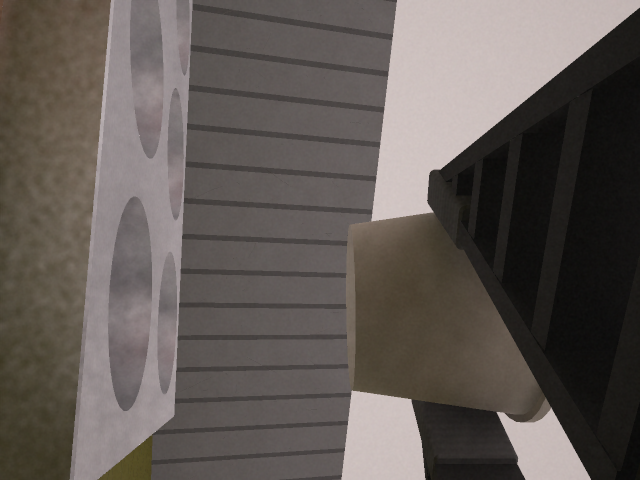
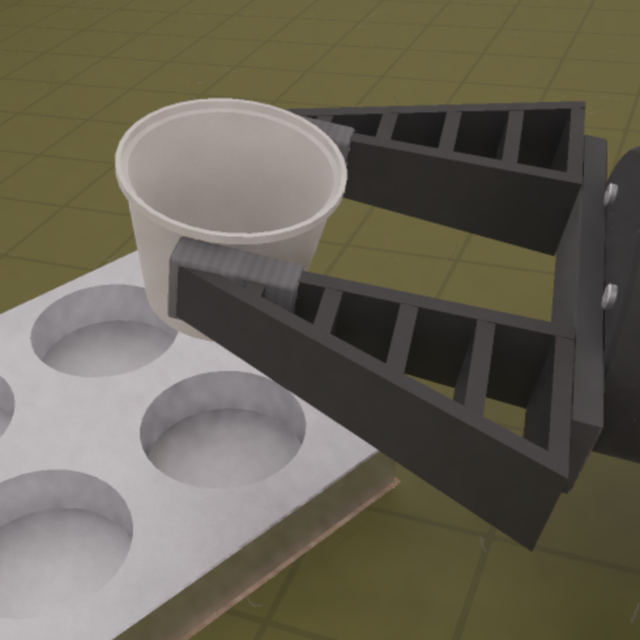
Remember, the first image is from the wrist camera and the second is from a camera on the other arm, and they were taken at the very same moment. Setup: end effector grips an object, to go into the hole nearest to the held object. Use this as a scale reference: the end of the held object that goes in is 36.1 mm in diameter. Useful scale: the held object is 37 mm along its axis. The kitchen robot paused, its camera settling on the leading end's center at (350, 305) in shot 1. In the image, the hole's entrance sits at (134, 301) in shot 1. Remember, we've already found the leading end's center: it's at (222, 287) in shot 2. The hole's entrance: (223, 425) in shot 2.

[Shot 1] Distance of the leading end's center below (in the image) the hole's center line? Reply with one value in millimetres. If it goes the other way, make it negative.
1
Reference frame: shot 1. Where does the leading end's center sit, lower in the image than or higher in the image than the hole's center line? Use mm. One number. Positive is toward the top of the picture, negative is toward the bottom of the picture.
-1
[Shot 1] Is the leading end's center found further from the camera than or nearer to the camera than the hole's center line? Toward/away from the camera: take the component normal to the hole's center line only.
nearer
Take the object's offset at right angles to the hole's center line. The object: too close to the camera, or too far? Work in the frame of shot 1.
Too close
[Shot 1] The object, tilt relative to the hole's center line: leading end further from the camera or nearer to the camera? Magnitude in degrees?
further, 9 degrees
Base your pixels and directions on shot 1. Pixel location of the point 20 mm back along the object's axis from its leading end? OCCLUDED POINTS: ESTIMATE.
(440, 305)
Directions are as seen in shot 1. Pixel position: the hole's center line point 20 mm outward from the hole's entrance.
(230, 301)
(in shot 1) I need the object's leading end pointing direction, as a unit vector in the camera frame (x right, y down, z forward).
[-1.00, 0.00, 0.00]
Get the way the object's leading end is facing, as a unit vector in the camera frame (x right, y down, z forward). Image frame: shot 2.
[-0.10, 0.72, 0.69]
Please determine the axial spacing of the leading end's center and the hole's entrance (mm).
46 mm
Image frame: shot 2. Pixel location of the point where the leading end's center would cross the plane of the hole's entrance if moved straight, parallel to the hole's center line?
(230, 426)
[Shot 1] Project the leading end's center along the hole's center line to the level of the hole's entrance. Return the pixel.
(132, 306)
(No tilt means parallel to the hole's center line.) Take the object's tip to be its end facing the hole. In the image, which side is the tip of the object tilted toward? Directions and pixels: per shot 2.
Left
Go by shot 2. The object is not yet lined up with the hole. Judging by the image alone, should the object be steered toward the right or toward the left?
Toward the left
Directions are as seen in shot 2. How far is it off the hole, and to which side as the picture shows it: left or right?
2 mm to the right
